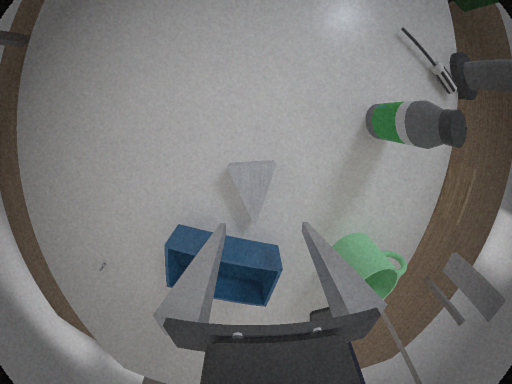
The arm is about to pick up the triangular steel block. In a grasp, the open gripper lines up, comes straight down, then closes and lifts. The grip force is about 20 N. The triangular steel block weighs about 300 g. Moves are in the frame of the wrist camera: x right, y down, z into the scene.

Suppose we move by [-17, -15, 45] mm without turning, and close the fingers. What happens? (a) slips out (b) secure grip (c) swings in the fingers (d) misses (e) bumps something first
b
